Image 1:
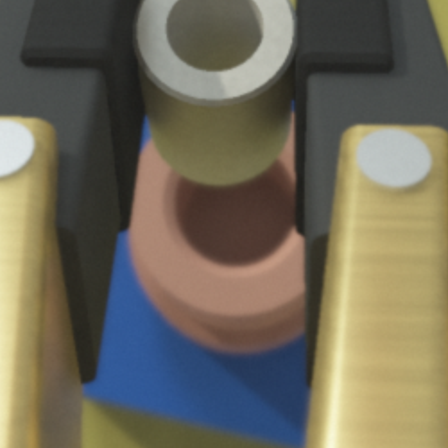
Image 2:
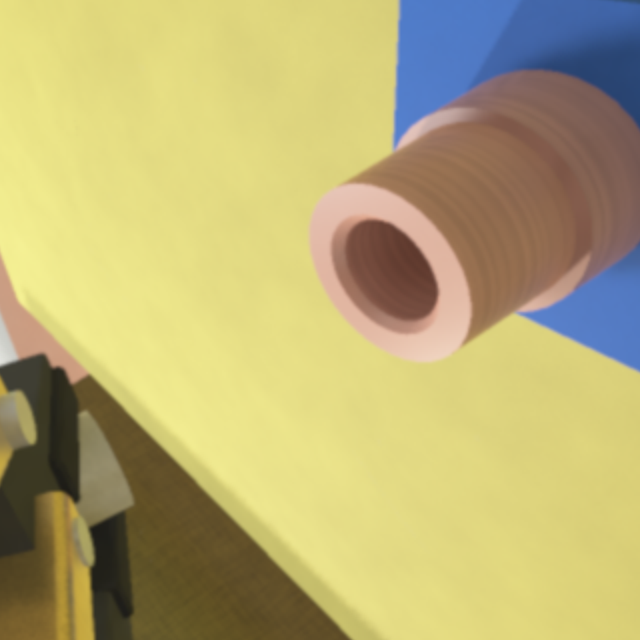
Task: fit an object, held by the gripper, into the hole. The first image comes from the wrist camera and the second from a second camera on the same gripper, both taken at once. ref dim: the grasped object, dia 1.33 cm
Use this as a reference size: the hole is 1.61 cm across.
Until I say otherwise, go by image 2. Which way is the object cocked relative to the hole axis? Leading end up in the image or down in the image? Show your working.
Leading end at (108, 457)
10 mm back along its center line: (38, 492)
If it were straight, that would be at (43, 499)
The difference has a component of 8.3 px up in the image
At about 7.99 px/mm, that's 8.3 / 7.99 = 1.0 mm
Its tail end leans asin(1.0 / 10) = 6° that way, so its leading end points down in the image
So: down
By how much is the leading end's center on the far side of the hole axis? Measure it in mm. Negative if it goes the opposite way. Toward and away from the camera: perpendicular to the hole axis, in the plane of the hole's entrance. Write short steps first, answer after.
Leading end at (108, 457), hole at (381, 275)
Gap along the axis ≈ 47.0 mm
Pushed straight in, it lands at (391, 278)
Its miss has a component of 6.2 px towards the camera
Scale that way ≈ 4.61 px/mm
Offset = 6.2 / 4.61 = 1.3 mm
So: -1.3
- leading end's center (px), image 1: (219, 115)
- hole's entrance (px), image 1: (235, 200)
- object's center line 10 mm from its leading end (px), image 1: (217, 67)
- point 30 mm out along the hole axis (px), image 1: (227, 142)
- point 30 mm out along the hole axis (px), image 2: (208, 384)
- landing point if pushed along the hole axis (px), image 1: (235, 214)
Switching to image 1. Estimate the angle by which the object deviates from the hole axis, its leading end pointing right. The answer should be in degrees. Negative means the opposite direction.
-1
